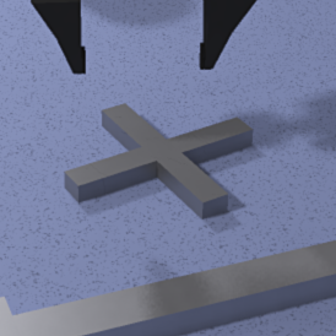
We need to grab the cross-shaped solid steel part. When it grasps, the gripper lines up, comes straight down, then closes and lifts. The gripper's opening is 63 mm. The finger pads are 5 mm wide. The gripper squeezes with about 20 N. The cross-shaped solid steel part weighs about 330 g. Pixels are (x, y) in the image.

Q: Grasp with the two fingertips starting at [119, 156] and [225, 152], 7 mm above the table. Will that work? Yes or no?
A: Yes
